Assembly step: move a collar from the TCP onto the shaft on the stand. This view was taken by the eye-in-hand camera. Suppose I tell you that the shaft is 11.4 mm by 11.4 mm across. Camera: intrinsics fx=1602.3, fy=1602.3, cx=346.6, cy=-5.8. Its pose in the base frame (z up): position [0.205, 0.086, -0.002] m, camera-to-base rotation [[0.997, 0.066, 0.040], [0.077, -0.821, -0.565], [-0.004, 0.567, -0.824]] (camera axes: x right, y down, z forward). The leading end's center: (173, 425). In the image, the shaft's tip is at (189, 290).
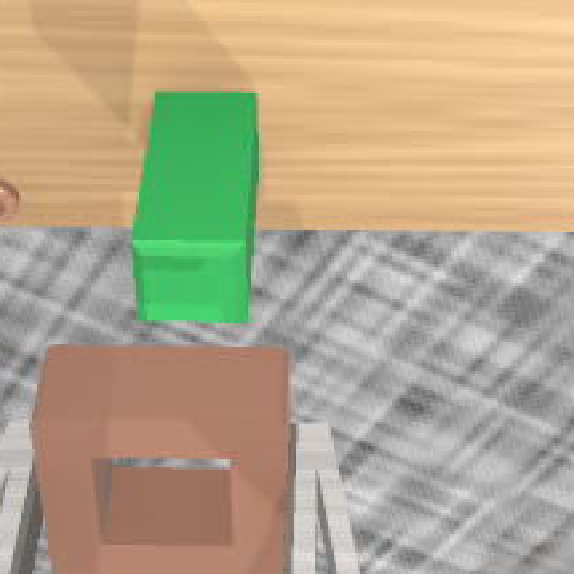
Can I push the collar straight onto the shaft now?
Yes. It's lined up and straight, so push it straight on.

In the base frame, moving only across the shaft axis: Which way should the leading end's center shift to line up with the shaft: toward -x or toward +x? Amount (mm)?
0 mm

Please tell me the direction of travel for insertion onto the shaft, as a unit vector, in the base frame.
[0.00, 0.00, -1.00]

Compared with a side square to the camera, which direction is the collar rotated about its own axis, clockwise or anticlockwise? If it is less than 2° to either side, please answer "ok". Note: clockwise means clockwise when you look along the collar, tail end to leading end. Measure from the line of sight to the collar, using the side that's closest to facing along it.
anticlockwise

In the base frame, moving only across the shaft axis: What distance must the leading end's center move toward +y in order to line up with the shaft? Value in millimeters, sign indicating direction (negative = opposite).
0

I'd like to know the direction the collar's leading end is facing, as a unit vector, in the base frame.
[0.00, 0.00, -1.00]

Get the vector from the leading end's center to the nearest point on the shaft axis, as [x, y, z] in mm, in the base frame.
[0.0, 0.0, 0.0]
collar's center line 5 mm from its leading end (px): (168, 469)
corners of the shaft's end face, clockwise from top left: (141, 256), (233, 257), (236, 322), (147, 321)
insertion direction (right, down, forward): [0.00, -0.57, 0.82]
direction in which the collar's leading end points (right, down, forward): [0.00, -0.57, 0.82]
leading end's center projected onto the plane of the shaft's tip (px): (189, 290)
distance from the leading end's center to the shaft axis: 0 mm
